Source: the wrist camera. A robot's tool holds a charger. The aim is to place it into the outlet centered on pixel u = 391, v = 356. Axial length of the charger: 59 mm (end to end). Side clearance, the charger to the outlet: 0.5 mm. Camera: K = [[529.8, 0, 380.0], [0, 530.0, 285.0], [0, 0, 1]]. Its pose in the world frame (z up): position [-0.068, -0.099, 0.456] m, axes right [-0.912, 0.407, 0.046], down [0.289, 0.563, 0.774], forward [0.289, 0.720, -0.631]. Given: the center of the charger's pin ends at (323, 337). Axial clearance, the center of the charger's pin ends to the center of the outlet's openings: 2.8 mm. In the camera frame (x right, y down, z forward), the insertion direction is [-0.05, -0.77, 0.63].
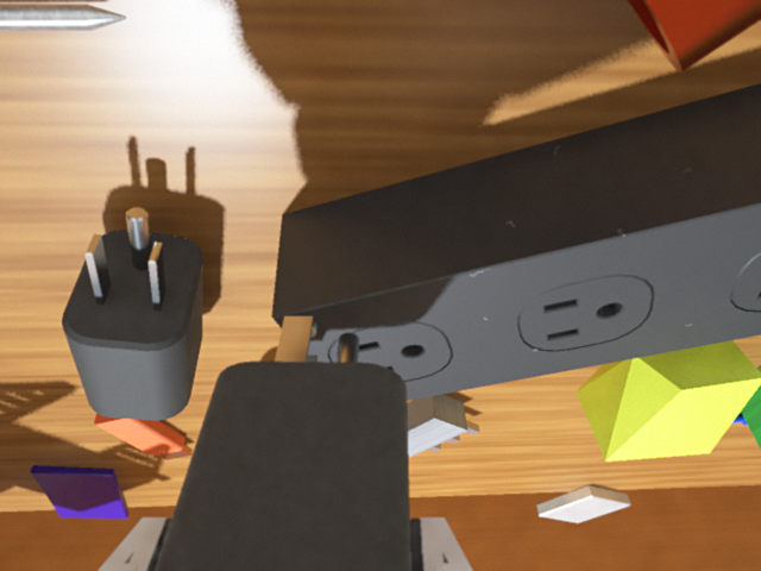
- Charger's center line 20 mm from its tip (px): (314, 408)
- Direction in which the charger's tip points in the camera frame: [0.02, -0.65, 0.76]
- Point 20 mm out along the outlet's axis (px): (396, 429)
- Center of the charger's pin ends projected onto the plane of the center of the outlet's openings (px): (324, 327)
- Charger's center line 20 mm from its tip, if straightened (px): (321, 417)
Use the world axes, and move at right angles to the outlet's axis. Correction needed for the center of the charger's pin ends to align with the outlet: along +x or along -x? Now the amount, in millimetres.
9.0 mm -x
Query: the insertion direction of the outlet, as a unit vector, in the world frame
[0.00, 0.00, -1.00]
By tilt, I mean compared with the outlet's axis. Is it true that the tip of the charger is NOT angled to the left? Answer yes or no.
yes
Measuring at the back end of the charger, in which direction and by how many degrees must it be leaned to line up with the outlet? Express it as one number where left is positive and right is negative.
-4°
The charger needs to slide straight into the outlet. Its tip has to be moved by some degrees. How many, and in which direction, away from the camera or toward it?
10 degrees, toward the camera.
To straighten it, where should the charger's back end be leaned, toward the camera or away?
It should be leaned away from the camera.
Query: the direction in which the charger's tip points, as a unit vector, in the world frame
[0.02, 0.19, -0.98]
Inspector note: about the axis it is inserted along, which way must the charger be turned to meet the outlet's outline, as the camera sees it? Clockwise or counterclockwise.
counterclockwise
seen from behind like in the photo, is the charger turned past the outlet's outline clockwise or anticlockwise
clockwise
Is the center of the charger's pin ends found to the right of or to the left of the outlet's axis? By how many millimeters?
16.2 mm left
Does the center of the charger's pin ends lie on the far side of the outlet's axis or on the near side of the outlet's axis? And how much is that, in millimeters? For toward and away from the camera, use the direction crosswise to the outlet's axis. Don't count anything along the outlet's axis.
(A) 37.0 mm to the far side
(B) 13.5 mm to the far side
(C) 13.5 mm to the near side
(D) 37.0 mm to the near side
C
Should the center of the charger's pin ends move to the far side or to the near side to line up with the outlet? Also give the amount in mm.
13.5 mm to the far side
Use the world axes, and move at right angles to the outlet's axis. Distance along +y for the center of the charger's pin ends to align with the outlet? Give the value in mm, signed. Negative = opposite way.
19.1
